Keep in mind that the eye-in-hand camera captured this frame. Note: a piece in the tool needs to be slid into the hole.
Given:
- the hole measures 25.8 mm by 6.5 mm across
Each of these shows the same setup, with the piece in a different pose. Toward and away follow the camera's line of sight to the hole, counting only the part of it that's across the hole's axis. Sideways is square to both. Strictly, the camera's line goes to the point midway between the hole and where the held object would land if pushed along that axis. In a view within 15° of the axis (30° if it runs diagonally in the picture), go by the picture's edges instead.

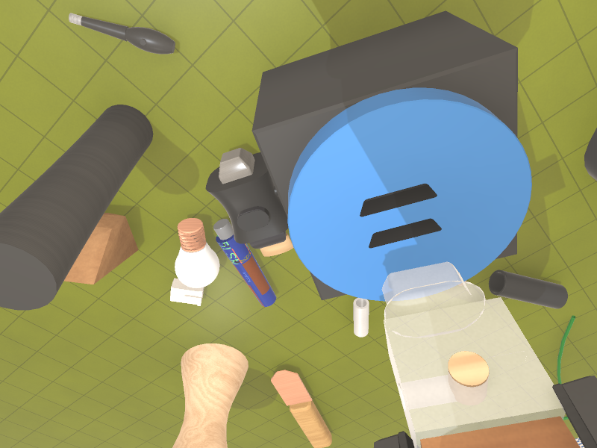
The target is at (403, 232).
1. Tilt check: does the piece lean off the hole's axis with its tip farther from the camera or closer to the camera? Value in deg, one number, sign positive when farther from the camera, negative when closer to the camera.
-2
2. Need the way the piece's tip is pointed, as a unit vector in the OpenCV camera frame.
[-0.06, -0.60, 0.80]
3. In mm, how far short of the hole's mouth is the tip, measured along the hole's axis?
15 mm

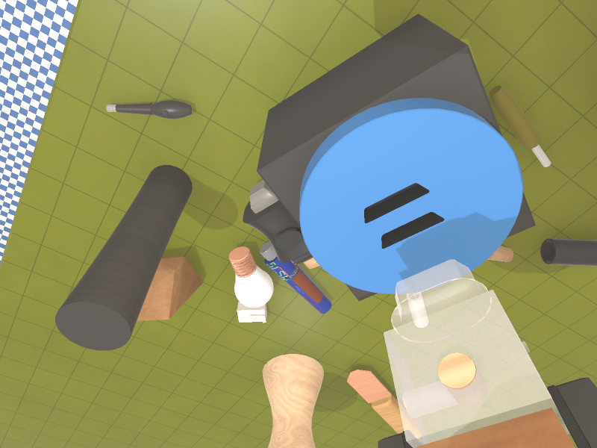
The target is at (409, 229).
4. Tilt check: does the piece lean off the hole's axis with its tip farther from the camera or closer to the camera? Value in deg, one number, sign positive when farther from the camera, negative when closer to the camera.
0
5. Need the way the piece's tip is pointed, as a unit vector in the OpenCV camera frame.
[0.00, -0.58, 0.82]
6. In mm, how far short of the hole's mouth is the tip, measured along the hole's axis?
26 mm

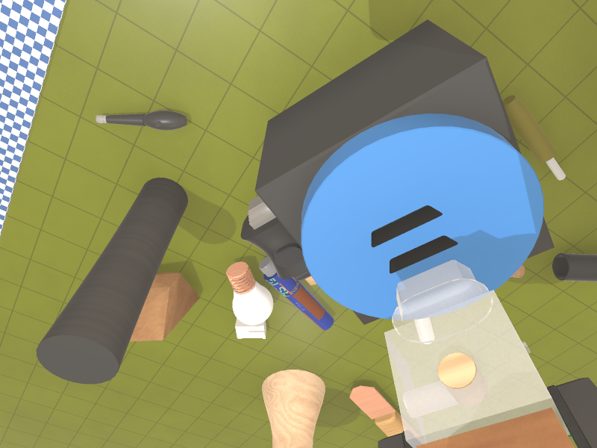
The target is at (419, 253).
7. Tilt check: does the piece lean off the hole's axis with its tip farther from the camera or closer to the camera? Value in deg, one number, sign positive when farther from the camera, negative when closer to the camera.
0
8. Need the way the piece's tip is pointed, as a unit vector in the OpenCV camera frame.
[0.01, -0.57, 0.82]
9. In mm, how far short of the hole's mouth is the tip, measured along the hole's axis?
12 mm

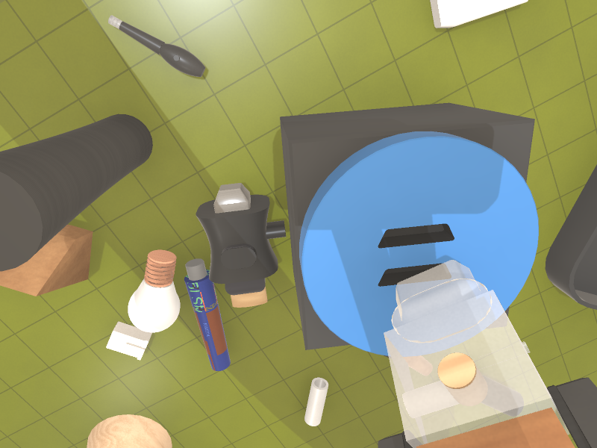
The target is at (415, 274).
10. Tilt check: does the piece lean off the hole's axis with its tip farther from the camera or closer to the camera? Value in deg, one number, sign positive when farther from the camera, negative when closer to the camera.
-8
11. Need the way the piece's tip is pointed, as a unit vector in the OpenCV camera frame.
[0.00, -0.57, 0.82]
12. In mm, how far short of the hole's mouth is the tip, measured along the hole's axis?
5 mm

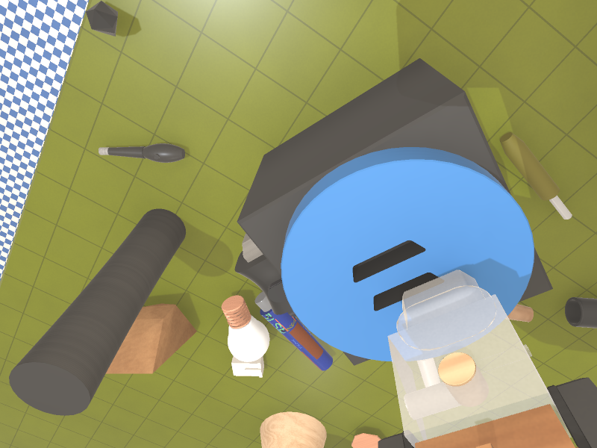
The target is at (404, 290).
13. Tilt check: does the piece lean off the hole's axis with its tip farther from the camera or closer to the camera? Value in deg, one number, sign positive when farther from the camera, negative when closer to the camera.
0
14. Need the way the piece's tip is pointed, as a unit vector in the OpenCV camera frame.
[0.06, -0.50, 0.87]
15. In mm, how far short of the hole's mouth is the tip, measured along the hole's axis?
0 mm

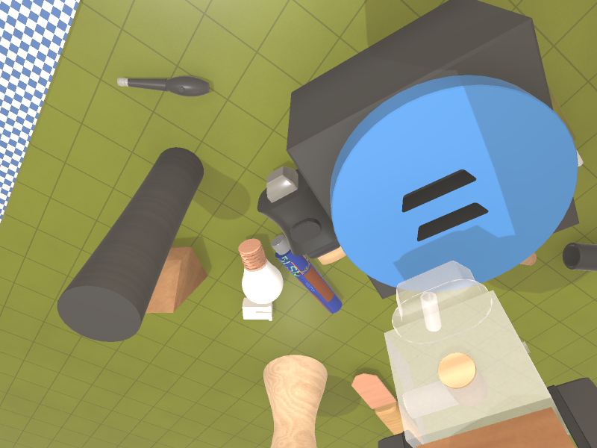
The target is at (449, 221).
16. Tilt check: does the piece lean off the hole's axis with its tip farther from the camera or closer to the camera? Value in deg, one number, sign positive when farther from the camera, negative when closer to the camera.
0
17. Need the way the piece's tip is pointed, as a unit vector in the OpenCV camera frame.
[0.00, -0.57, 0.82]
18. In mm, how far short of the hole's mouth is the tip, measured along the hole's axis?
18 mm

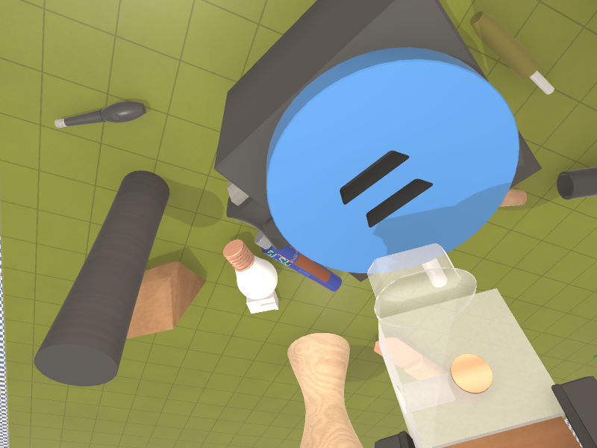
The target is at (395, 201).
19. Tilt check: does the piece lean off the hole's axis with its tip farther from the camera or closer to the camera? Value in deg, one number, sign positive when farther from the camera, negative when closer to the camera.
-10
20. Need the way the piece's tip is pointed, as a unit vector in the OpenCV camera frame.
[-0.19, -0.73, 0.66]
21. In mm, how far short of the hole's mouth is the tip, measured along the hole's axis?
19 mm

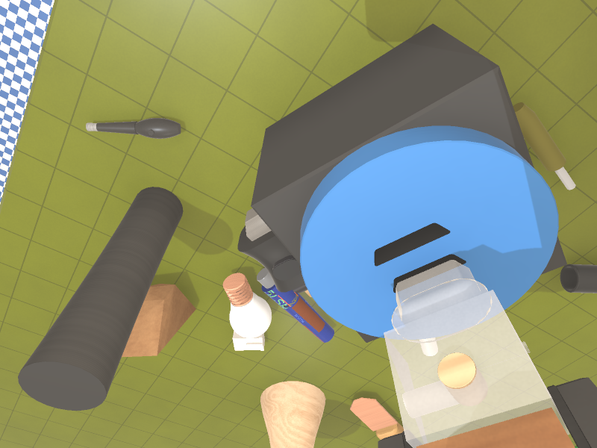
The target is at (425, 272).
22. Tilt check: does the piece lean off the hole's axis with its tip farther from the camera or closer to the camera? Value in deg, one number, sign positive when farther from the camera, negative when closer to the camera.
0
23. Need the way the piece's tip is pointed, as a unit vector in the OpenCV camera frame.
[0.00, -0.57, 0.82]
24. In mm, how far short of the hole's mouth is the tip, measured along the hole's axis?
2 mm
